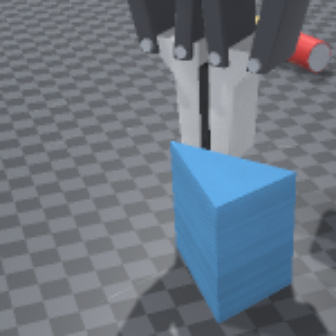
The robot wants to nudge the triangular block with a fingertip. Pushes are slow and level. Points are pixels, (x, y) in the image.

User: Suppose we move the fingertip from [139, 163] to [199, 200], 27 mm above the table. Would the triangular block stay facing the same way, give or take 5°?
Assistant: Yes
